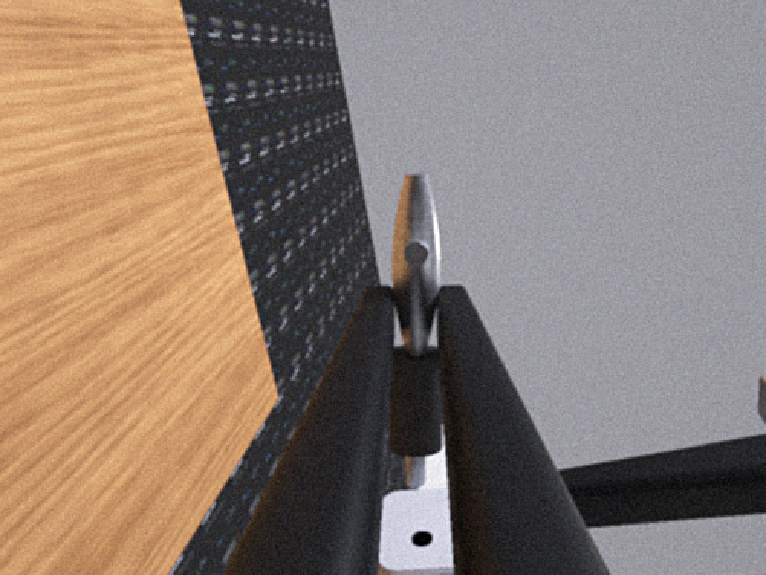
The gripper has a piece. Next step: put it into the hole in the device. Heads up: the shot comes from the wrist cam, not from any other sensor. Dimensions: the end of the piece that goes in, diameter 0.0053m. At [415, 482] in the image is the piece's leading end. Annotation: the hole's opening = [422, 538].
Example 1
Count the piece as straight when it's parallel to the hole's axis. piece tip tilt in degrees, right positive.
-6

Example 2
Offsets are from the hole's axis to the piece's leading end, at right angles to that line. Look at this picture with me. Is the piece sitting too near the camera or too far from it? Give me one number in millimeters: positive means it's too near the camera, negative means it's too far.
-9.0 mm

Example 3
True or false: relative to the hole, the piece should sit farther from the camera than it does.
False

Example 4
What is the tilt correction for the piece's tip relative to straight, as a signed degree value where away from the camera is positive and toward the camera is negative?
+4°
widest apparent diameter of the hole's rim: 22 px
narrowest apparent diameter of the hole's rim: 17 px
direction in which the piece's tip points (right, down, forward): [0.02, 0.93, 0.36]
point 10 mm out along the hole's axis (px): [418, 510]

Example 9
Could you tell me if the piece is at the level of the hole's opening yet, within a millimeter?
no
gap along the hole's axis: 11.7 mm
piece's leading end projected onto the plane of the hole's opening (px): [420, 514]
